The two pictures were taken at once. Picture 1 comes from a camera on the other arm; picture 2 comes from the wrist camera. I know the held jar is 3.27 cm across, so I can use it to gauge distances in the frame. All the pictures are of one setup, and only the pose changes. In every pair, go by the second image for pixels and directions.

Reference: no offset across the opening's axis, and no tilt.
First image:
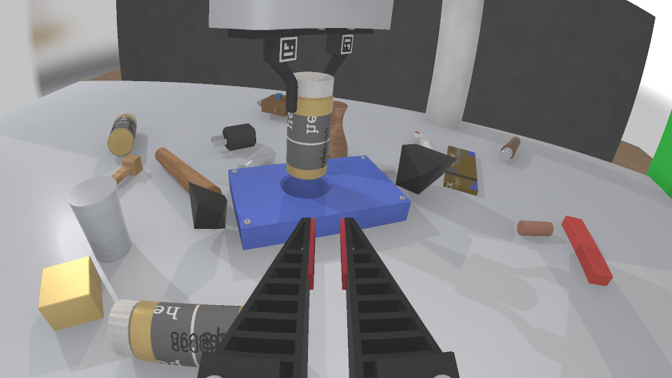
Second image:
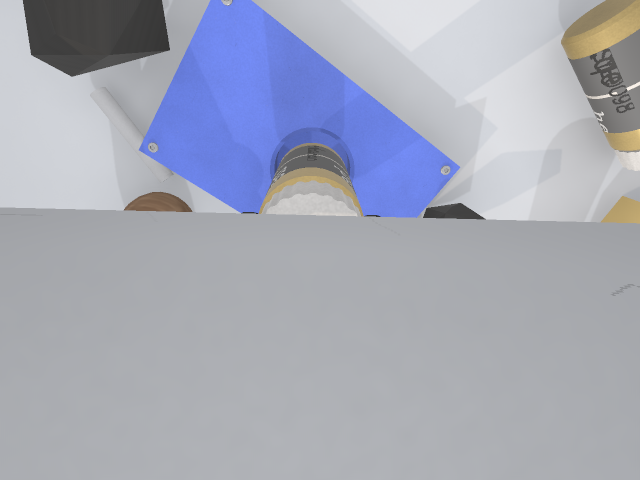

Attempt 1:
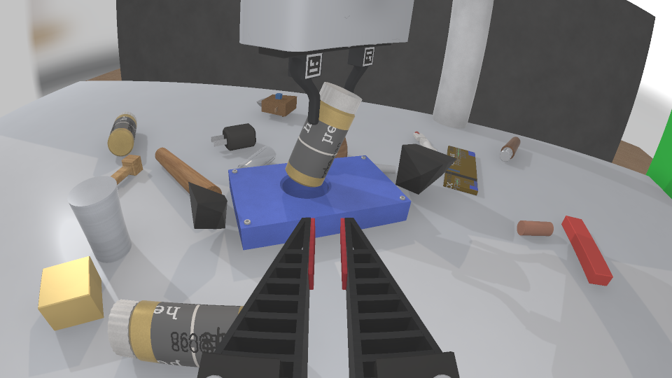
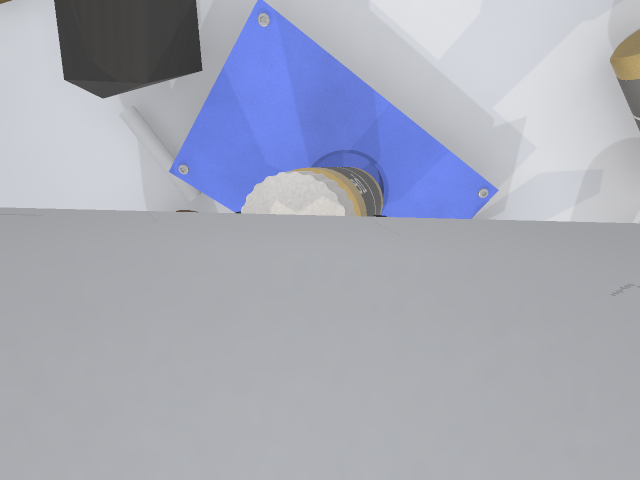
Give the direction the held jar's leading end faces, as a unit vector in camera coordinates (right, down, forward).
[0.27, -0.21, 0.94]
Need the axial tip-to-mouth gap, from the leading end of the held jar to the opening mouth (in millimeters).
6.4 mm

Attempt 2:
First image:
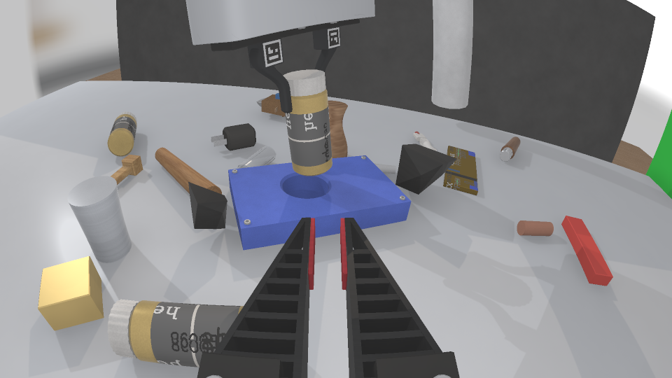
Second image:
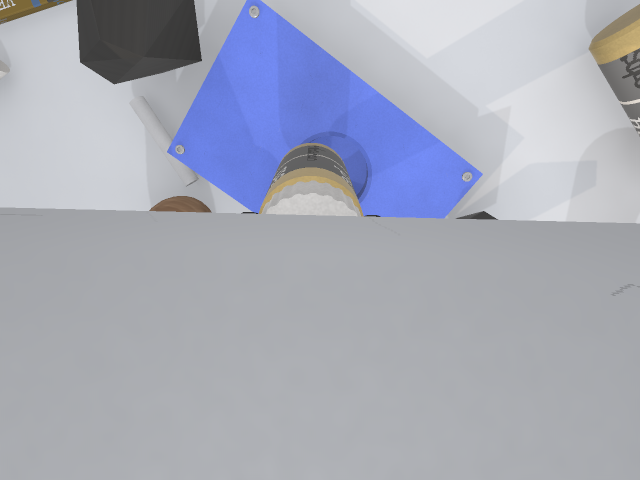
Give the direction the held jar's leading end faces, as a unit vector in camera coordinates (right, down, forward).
[-0.01, -0.41, 0.91]
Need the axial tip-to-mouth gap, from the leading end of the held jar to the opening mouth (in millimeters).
13.5 mm
